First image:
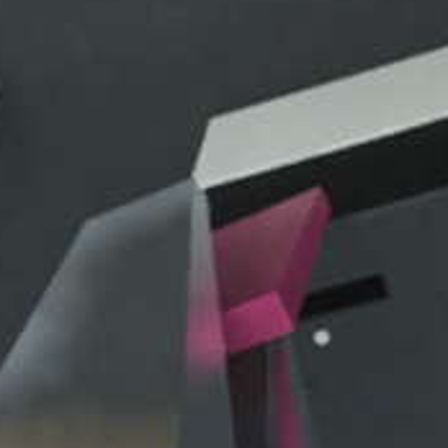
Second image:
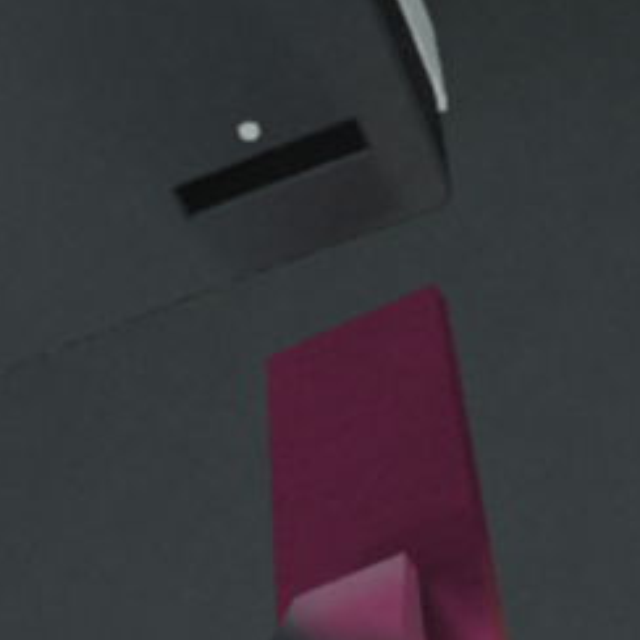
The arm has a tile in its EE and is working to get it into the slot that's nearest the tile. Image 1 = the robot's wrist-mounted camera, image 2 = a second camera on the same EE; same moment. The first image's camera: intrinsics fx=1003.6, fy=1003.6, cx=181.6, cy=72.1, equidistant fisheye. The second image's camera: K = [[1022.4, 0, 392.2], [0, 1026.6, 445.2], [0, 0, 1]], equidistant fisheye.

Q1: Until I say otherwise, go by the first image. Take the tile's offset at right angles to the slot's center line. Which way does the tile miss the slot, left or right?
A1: left
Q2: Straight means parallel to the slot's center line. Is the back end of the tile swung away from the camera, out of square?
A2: No
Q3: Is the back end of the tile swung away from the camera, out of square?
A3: No
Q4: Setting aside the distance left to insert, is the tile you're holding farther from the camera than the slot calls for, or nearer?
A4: Nearer
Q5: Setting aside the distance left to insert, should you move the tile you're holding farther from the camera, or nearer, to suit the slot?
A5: Farther
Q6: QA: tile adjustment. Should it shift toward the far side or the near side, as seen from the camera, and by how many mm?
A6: Far side, 15.5 mm
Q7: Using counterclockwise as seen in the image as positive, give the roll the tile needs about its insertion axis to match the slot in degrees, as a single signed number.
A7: -8
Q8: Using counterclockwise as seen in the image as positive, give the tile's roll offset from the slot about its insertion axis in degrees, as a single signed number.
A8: 8
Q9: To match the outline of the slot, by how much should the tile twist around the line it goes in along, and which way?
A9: Clockwise, 8°.
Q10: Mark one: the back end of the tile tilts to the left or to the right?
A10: left
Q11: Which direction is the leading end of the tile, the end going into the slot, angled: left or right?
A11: right
